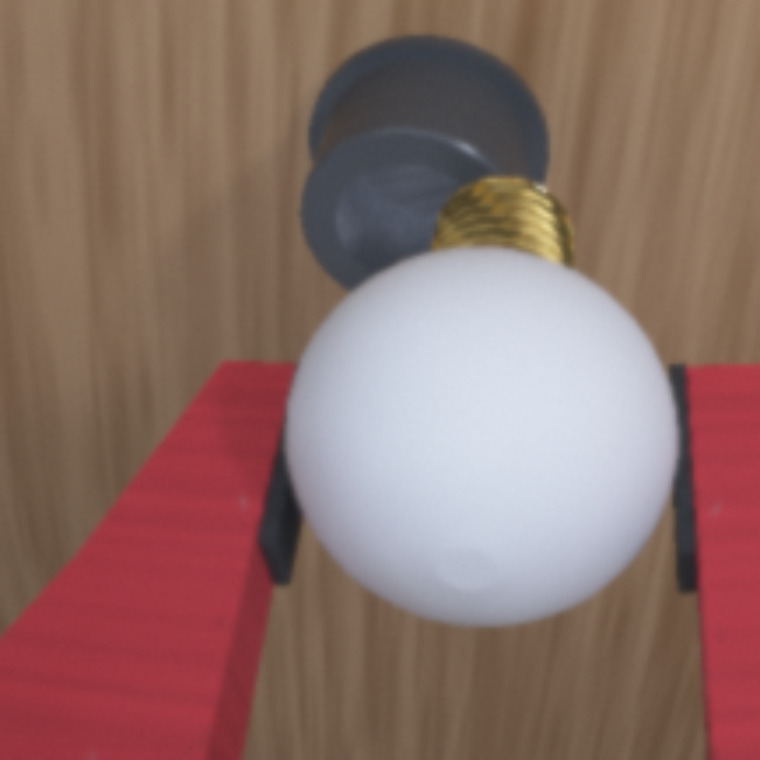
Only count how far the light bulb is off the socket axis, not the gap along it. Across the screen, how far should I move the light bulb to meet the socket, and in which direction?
9 mm to the left

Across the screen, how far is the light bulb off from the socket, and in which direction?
9 mm to the right

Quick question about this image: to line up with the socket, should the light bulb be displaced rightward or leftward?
It should be displaced leftward.

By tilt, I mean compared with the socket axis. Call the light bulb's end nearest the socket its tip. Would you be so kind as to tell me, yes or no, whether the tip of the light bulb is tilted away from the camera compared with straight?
Yes

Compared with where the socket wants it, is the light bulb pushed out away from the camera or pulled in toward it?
Pulled in

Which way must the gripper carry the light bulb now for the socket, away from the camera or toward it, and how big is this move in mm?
Away from the camera, 3 mm.
